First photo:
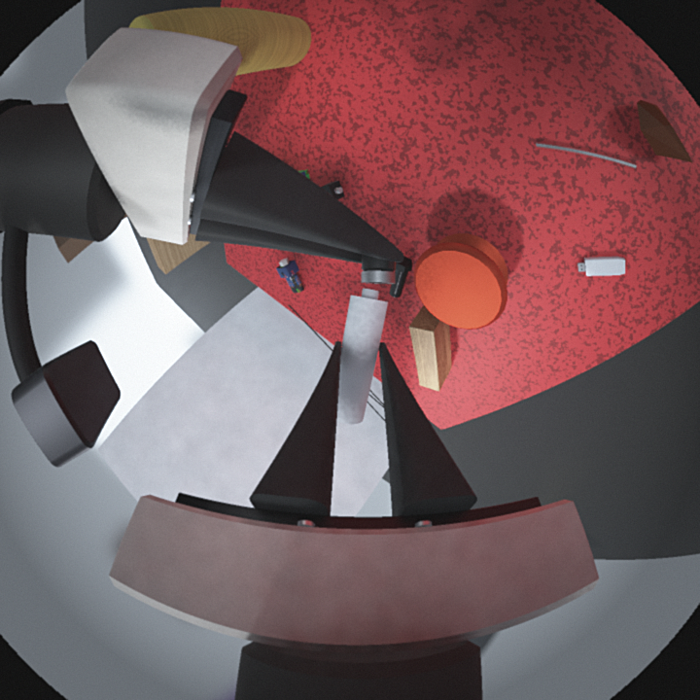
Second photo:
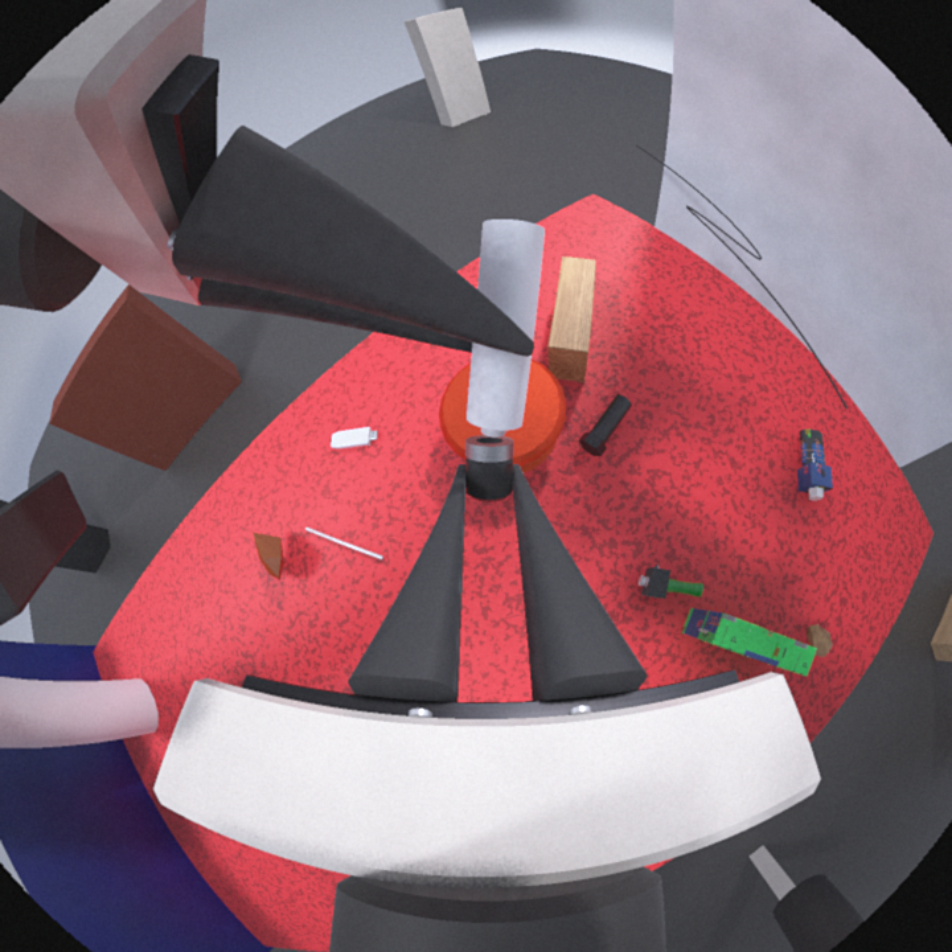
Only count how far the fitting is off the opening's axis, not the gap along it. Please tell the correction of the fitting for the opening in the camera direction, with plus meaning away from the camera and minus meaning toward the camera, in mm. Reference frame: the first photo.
+1.9 mm

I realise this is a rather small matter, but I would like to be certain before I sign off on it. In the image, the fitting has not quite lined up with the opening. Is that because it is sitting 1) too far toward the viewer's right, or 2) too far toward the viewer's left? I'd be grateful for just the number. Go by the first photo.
2

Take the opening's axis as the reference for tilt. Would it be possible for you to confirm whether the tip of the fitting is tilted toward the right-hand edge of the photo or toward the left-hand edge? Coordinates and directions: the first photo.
It is tilted toward the right-hand edge.
